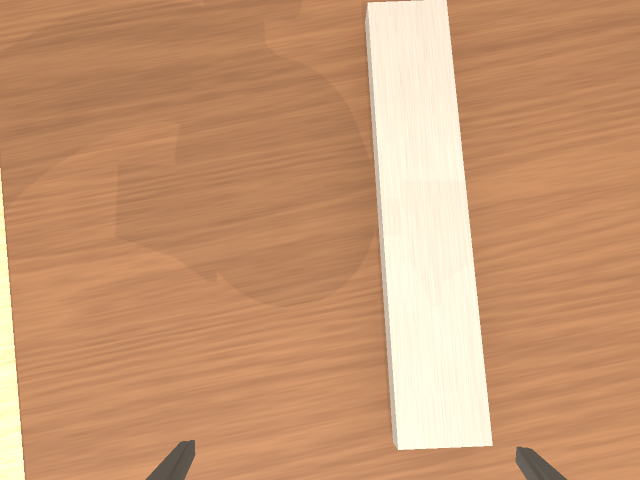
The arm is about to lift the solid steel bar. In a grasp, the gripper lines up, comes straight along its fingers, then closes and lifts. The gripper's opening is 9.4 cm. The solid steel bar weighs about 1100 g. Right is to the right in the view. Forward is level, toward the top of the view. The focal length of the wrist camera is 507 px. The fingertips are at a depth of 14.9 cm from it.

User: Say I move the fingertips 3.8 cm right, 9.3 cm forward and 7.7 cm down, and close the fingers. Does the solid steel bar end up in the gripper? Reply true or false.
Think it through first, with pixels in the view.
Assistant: Open fingertips: [323, 208] and [520, 211]
Their height above the table: 1.2 cm
Way in: clear.
The fingers overlap it by 0.6 cm from their tips.
Width at the pads: 4.0 cm
Once gripped, the pads press on it head-on.
Weight: about 1100 g
Center of mass: [421, 208]
The pads can hold that.
Answer: true
